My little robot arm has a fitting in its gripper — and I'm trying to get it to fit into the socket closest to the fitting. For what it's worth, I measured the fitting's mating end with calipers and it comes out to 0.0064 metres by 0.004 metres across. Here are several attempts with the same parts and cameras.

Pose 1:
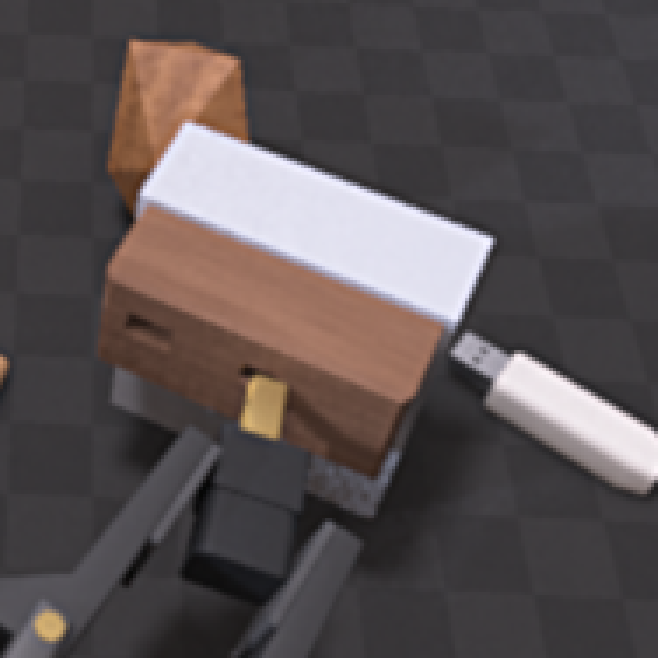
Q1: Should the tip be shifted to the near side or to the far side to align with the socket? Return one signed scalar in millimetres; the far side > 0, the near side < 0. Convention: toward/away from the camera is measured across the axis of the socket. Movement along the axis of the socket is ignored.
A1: 1.4
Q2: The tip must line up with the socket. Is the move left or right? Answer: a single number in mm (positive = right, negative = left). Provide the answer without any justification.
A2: -1.9
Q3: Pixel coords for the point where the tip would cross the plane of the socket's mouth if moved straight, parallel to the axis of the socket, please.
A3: (271, 380)
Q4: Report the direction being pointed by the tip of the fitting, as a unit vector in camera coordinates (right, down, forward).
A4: [0.26, -0.75, 0.61]

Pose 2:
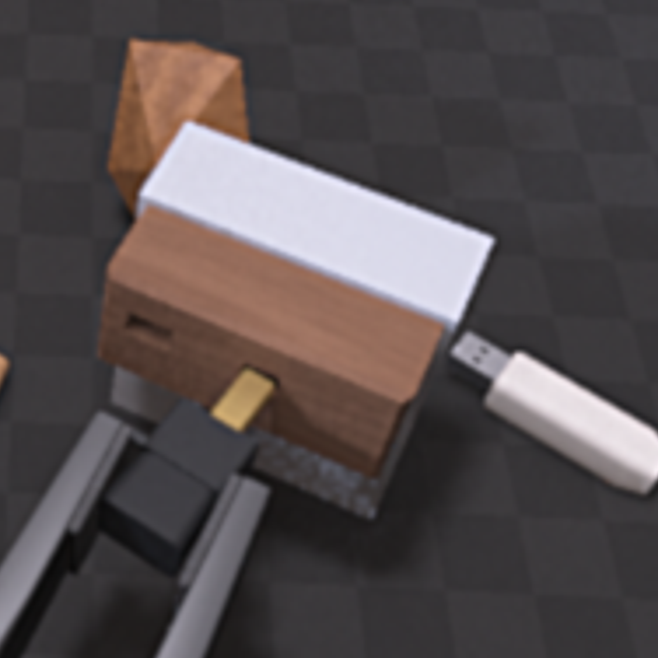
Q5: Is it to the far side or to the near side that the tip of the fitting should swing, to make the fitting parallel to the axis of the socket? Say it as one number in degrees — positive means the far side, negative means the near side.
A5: 1.4
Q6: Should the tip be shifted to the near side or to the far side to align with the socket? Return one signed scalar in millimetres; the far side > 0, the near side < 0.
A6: -0.1
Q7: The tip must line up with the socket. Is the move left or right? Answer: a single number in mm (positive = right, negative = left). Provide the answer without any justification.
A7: -0.2
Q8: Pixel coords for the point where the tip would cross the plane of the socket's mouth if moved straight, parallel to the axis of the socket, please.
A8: (260, 379)
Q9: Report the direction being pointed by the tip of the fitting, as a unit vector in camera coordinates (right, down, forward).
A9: [0.61, -0.62, 0.50]
